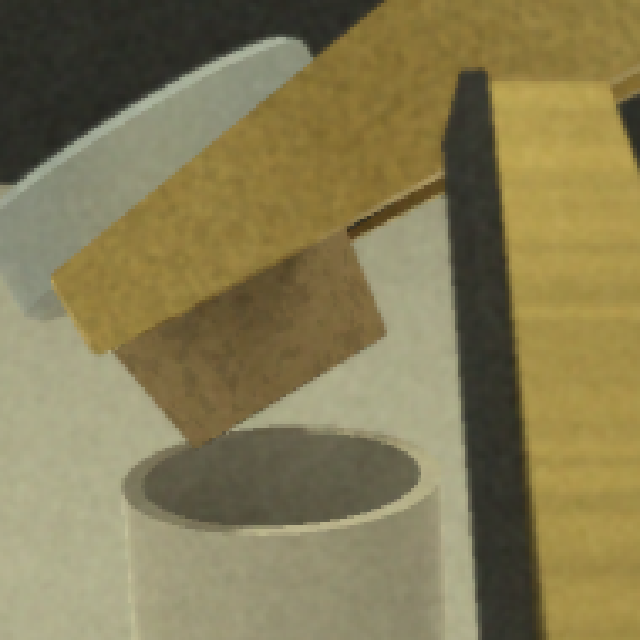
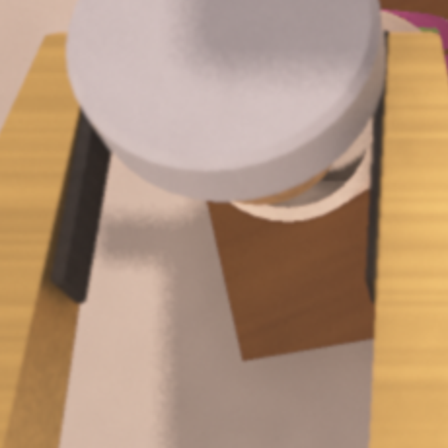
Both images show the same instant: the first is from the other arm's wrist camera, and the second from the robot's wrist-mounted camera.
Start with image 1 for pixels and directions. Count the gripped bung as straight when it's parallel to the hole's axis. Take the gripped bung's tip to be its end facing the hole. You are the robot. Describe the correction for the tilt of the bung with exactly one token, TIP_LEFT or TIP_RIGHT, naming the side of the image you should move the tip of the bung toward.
TIP_LEFT
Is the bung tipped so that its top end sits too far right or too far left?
left
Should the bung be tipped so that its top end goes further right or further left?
right
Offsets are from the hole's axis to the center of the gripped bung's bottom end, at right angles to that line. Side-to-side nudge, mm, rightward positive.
-1.4 mm
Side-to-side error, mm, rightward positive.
1.4 mm
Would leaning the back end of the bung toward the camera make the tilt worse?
No
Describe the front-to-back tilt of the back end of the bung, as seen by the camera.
Leaning away from the camera
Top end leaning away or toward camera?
away
